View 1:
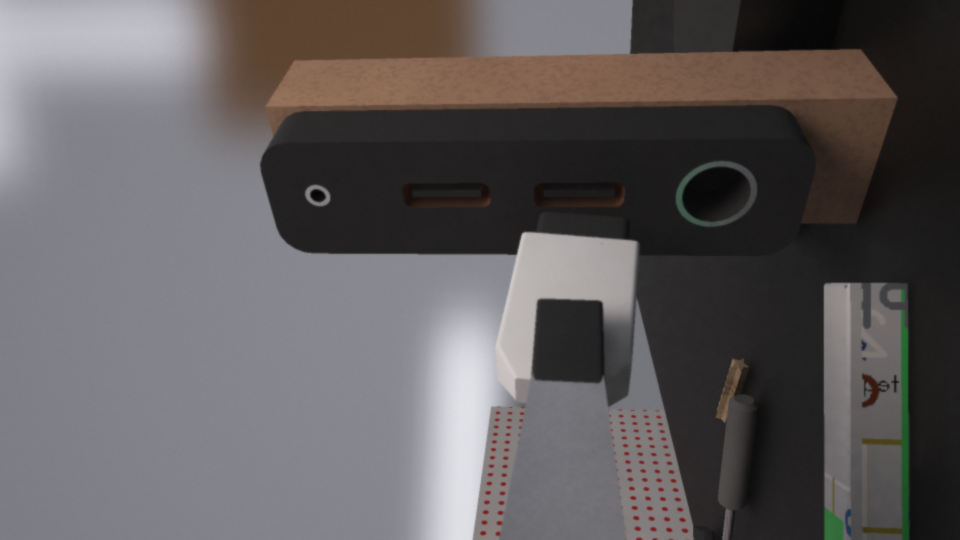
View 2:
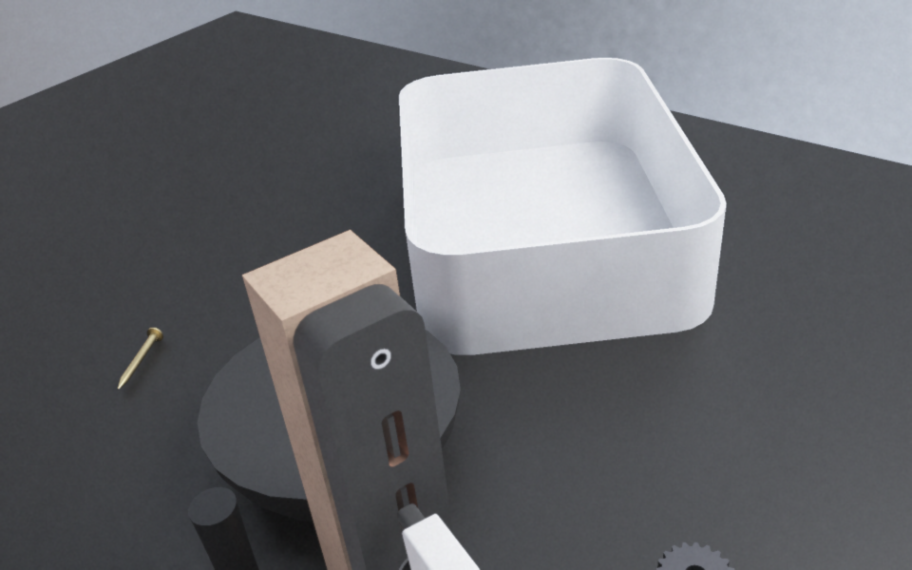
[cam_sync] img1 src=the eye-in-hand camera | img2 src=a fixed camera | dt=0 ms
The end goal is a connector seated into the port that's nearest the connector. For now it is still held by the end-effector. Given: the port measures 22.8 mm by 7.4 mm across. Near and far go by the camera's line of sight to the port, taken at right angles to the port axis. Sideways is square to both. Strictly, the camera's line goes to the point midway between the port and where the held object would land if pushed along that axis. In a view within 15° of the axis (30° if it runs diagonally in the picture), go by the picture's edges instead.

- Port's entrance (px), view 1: (578, 195)
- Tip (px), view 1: (584, 224)
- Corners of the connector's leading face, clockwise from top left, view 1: (539, 210), (630, 217), (628, 239), (539, 231)
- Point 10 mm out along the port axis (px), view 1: (579, 218)
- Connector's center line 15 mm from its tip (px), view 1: (577, 266)
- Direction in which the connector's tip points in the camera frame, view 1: [0.19, -0.69, 0.70]
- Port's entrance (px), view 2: (408, 507)
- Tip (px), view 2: (410, 530)
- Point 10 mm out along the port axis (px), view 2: (423, 526)
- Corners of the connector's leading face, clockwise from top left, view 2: (395, 511), (414, 501), (425, 548), (407, 558)
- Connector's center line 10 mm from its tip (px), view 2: (424, 549)
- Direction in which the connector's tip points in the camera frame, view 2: [-0.48, -0.39, 0.79]
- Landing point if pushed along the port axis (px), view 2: (399, 515)
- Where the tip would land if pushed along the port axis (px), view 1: (583, 207)

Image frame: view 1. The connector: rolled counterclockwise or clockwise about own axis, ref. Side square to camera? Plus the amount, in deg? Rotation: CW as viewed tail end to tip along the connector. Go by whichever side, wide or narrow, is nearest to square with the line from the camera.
5 degrees counterclockwise

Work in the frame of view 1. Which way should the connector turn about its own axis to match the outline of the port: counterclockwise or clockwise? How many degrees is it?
0 degrees

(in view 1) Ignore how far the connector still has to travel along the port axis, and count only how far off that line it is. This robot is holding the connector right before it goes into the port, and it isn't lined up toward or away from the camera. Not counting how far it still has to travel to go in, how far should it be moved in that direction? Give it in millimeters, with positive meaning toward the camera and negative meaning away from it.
+3.8 mm

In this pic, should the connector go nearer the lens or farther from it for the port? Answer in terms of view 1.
Nearer

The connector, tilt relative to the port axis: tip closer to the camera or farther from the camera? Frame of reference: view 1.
Closer

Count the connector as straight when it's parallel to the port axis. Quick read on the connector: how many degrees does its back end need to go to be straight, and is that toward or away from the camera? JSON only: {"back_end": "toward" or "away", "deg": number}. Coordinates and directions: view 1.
{"back_end": "toward", "deg": 4}

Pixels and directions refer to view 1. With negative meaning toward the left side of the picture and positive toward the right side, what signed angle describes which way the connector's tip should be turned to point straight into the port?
-7°

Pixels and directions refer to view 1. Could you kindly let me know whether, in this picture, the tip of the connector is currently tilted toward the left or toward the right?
The tip is tilted toward the right.

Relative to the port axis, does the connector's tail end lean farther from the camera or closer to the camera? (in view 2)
Closer

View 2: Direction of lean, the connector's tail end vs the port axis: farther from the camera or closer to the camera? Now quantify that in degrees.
8 degrees closer
